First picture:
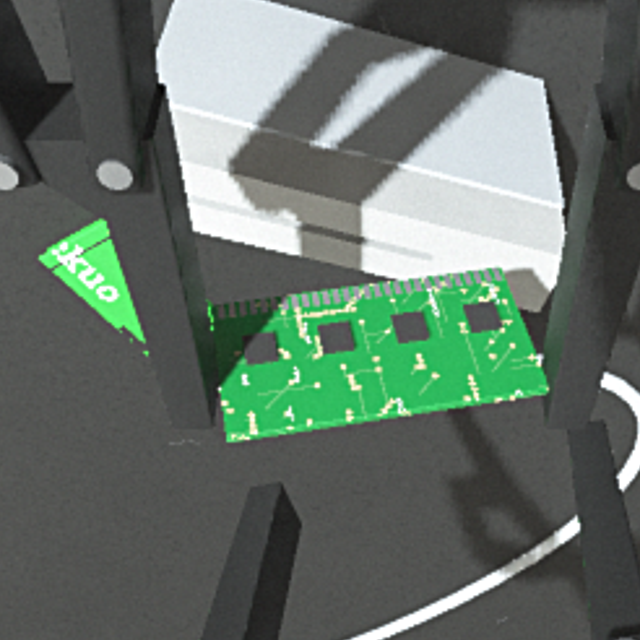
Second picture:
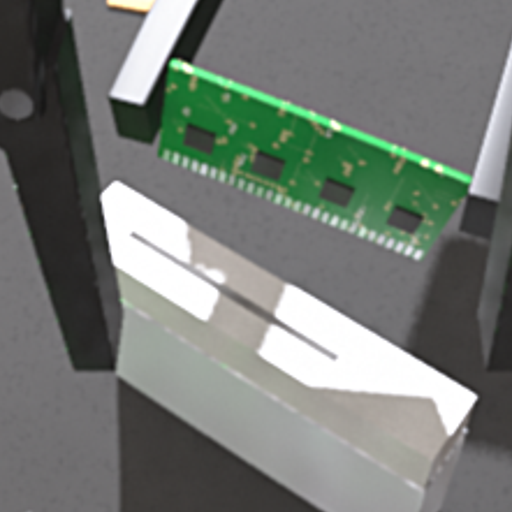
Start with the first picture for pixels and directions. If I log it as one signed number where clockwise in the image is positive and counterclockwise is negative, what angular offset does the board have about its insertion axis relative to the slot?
-16°
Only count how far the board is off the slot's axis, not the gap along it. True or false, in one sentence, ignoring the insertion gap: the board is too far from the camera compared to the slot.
False, it is not too far from the camera.
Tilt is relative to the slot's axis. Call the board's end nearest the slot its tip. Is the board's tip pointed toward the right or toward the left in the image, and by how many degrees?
Toward the left, 13°
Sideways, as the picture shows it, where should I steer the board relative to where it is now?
Further left
